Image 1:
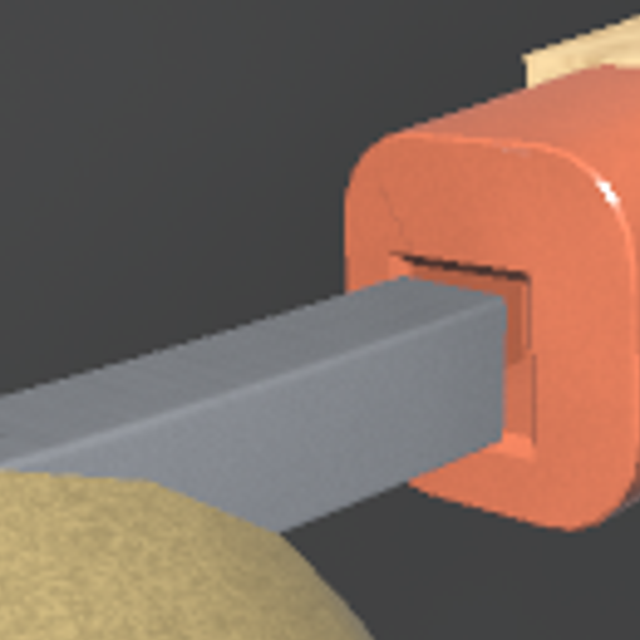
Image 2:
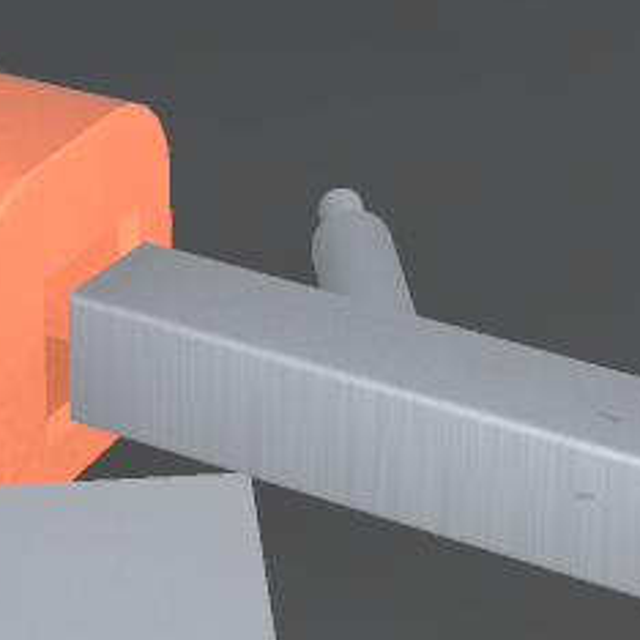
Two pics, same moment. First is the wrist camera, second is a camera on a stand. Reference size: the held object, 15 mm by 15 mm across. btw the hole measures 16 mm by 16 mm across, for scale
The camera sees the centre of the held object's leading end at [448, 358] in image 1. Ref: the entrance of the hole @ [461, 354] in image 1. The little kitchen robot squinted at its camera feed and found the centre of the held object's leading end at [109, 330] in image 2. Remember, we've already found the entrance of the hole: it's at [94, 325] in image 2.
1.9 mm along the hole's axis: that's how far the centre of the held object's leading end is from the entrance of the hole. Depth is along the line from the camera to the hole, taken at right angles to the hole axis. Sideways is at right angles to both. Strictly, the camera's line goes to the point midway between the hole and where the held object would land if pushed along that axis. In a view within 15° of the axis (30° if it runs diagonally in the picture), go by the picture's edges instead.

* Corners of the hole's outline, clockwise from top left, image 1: [400, 268], [518, 287], [522, 443], [406, 415]
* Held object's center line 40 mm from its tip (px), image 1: [150, 464]
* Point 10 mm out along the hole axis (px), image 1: [396, 383]
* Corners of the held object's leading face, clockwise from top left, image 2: [67, 294], [148, 238], [148, 364], [69, 424]
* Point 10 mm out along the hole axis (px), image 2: [178, 347]
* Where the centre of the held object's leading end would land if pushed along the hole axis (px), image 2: [93, 326]
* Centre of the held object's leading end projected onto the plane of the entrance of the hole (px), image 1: [460, 352]

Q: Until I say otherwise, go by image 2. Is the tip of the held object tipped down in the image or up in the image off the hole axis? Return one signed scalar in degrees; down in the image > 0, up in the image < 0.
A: -1

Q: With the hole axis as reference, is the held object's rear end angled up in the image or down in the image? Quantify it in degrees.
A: Down, 1°

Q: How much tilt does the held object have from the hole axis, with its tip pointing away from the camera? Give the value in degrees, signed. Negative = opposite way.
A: 2

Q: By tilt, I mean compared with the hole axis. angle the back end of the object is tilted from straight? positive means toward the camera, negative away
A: +2°

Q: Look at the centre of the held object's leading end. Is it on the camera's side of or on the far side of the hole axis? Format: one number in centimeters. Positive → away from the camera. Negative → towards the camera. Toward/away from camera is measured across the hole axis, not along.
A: 0.0

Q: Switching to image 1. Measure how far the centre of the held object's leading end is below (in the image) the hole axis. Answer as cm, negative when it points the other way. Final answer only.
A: 0.0
